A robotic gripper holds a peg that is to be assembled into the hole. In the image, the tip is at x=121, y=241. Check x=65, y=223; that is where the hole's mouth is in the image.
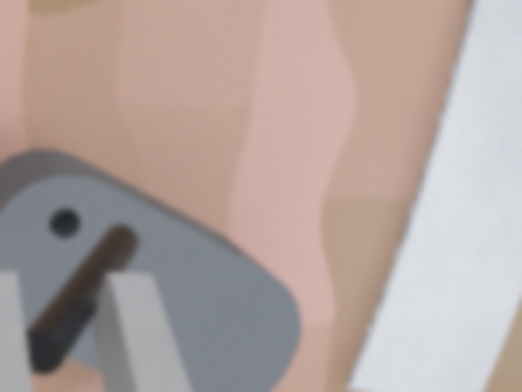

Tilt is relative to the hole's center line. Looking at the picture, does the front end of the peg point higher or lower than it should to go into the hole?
higher
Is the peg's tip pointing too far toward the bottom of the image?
No
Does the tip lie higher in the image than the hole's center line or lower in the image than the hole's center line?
Higher
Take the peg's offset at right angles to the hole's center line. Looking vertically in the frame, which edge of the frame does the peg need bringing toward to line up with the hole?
The bottom edge
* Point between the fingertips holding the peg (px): x=55, y=296
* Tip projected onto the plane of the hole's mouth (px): x=78, y=194
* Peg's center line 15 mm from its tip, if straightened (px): x=160, y=286
